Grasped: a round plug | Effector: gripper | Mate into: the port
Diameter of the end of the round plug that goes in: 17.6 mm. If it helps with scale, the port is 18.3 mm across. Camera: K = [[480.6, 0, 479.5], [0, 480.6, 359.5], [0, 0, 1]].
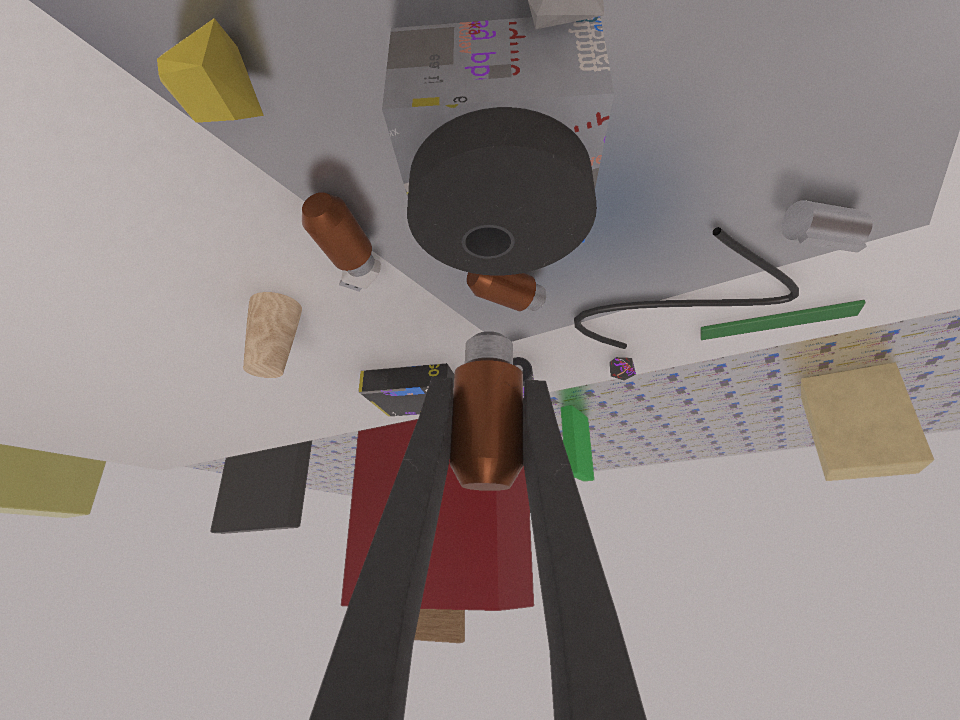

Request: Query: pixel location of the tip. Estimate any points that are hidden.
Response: (489,338)
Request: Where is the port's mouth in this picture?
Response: (488,242)
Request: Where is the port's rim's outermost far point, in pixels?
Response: (488,256)
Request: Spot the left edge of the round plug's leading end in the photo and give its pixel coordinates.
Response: (472,338)
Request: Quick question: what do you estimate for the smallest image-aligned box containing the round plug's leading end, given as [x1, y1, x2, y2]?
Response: [472, 331, 505, 345]
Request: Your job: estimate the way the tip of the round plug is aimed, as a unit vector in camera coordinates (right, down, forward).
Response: [0.03, -0.92, 0.40]
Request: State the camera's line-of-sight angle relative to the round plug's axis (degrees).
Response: 64 degrees
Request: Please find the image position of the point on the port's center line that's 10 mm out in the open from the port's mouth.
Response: (488,263)
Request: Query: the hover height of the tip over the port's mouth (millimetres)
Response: 41 mm
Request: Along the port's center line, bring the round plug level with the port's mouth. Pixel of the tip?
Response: (487,247)
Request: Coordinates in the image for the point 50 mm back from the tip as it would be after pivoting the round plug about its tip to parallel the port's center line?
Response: (491,475)
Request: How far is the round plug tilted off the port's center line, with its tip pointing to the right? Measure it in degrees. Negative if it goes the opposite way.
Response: 2
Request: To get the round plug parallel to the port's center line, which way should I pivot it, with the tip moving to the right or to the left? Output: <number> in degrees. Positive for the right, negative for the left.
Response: -2
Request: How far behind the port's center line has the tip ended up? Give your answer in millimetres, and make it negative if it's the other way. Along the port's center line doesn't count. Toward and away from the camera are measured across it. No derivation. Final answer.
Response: 3
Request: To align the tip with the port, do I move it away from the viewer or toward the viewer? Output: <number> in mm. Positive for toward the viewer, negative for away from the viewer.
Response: 3
